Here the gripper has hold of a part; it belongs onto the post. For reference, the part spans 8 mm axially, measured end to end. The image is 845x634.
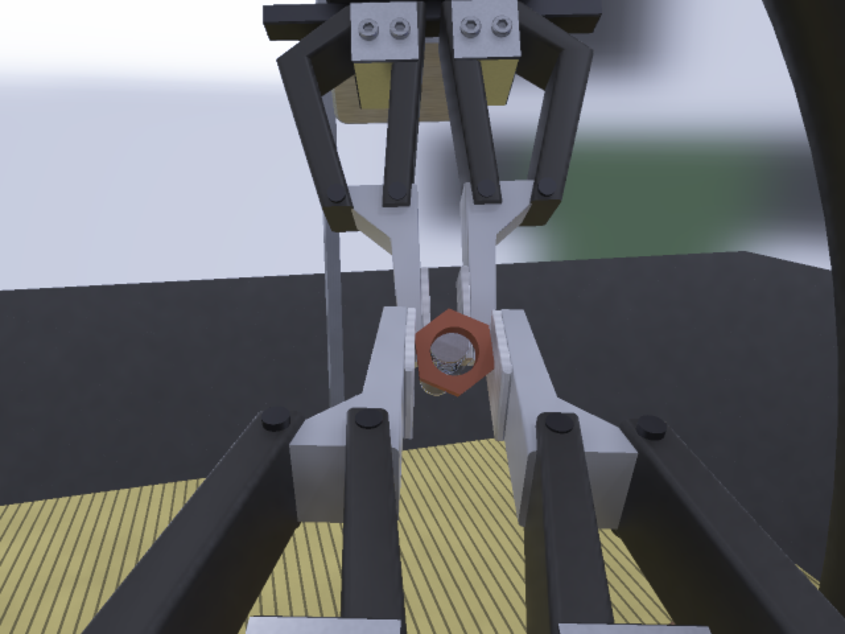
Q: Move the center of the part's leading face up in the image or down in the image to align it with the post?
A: up
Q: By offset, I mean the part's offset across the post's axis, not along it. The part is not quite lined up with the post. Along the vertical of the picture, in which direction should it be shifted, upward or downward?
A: Upward
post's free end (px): (449, 342)
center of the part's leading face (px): (452, 355)
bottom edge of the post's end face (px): (449, 363)
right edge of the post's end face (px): (470, 342)
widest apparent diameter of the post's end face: 41 px
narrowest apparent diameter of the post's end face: 40 px
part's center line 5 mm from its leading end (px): (453, 353)
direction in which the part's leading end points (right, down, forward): [-0.01, 0.18, 0.98]
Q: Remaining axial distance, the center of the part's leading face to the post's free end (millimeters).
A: Hard to tell from nearly end-on: roughly 0 to 8 mm. A look from the side would settle it.
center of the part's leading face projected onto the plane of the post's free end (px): (451, 358)
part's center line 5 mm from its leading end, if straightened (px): (453, 353)
